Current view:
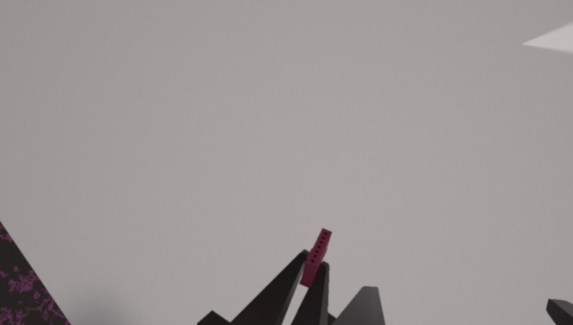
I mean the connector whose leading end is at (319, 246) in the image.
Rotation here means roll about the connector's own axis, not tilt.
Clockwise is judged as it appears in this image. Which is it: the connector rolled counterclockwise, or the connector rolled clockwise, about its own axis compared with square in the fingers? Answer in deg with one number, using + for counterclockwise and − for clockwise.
11
